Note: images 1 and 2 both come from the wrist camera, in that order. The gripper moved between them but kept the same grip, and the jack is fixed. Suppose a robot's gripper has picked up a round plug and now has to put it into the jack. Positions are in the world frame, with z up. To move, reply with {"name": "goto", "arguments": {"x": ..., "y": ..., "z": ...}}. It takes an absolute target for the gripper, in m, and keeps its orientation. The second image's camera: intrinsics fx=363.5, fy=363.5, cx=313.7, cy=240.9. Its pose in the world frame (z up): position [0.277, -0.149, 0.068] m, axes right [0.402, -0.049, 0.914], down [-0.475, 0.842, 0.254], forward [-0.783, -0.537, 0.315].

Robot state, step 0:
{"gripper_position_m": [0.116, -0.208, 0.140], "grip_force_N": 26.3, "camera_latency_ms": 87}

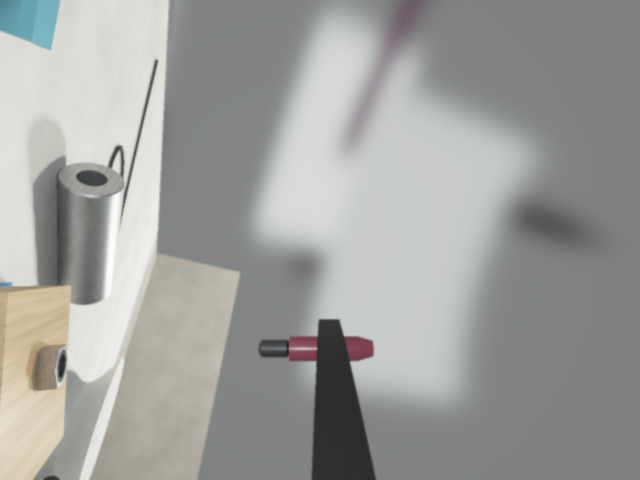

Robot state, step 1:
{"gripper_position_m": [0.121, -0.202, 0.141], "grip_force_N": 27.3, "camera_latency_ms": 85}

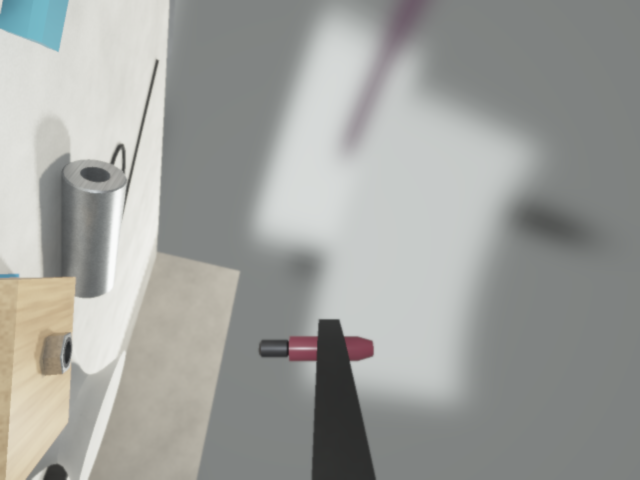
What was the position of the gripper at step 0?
[0.116, -0.208, 0.140]
